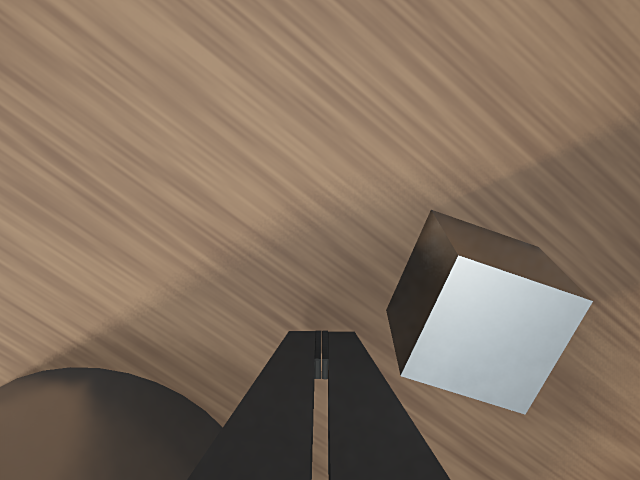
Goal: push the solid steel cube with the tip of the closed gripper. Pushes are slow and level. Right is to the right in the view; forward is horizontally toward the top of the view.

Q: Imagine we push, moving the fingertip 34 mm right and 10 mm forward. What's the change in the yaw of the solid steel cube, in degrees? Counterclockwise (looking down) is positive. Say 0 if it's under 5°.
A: 23
